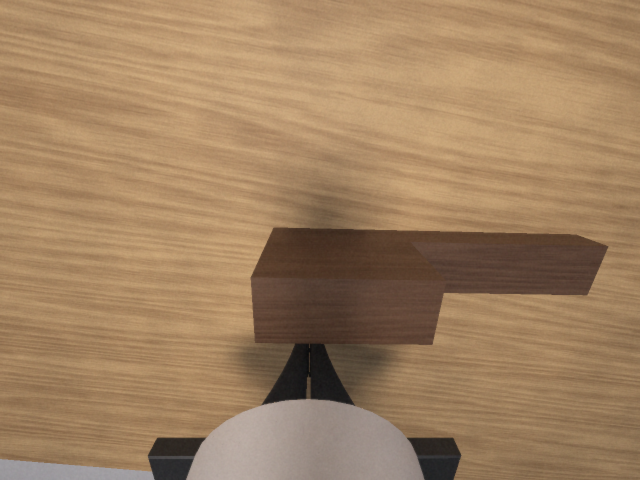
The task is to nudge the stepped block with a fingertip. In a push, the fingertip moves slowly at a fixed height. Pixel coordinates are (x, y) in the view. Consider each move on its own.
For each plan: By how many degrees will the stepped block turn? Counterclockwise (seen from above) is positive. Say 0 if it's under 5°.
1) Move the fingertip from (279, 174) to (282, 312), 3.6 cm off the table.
20
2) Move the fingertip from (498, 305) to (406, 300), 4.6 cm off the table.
0
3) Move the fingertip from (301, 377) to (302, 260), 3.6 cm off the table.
-20
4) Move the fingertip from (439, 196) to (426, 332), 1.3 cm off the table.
-44
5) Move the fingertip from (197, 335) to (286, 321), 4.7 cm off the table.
0
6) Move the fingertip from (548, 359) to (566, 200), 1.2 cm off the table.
26
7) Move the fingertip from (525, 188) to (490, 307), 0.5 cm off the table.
-28
